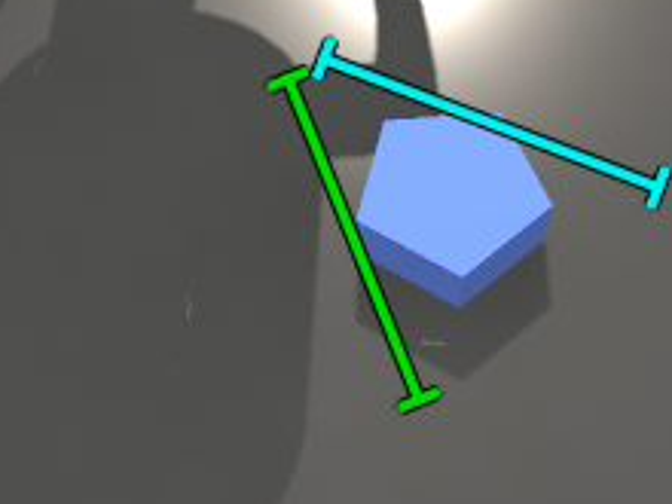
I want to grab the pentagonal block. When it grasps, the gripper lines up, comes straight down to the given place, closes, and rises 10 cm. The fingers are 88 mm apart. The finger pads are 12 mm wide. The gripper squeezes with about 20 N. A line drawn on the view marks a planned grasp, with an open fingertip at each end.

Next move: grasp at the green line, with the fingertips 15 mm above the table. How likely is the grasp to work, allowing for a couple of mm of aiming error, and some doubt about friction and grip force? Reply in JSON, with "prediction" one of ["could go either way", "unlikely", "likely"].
{"prediction": "unlikely"}
